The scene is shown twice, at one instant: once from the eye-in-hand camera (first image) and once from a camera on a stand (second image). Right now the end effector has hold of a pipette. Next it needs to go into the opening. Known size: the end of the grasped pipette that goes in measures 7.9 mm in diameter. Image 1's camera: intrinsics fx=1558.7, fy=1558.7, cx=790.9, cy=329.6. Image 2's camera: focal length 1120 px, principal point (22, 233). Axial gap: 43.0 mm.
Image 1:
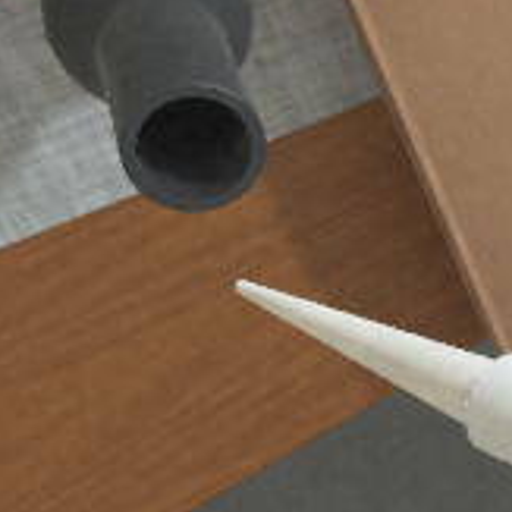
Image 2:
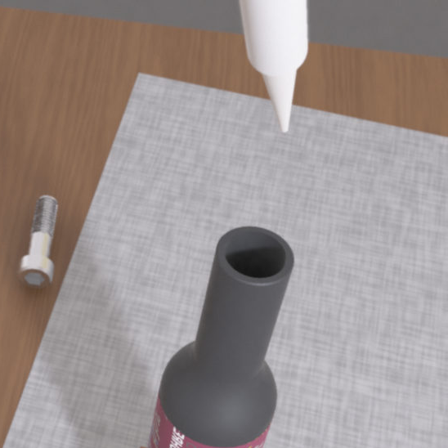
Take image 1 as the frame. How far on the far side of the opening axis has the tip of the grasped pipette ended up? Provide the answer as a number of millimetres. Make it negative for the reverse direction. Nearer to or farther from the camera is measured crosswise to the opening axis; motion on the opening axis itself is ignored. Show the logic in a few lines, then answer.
Image 1: leading end at (240, 286), opening at (195, 149)
Image 2: leading end at (284, 128), opening at (255, 254)
Let g be the gap along the axis, d the offset away from image 1's camera, and s the offset to the right in image 1
s ≈ 0.0 mm
In image 1 it looks 17.1 mm out along the axis: 0.38 g + 0.93 d = 17.1
In image 2 it looks 28.9 mm out along the axis: 0.67 g + 0.08 d - 0.74 s = 28.9
Solving: g = 43.0 mm, d = 0.8 mm
Final answer: 0.8

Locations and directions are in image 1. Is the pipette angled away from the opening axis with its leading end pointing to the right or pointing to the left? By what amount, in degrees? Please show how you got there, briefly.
Leading end at (240, 286)
30 mm back along its center line: (413, 362)
If it were straight, that would be at (281, 409)
The difference has a component of 141.5 px to the right
At about 9.53 px/mm, that's 141.5 / 9.53 = 14.8 mm
Its tail end leans asin(14.8 / 30) = 30° that way, so its leading end points to the left
Final answer: 30° left

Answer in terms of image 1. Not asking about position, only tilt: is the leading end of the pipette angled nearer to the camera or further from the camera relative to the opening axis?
Nearer
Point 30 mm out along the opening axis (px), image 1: (223, 235)
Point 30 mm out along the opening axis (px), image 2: (277, 171)
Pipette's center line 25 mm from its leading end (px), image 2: (280, 86)
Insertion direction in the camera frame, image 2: [-0.02, 0.66, 0.75]
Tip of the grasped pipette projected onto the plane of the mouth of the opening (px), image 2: (251, 252)
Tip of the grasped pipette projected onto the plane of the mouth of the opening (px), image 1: (196, 155)

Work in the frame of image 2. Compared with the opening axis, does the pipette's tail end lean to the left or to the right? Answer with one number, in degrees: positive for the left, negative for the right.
7
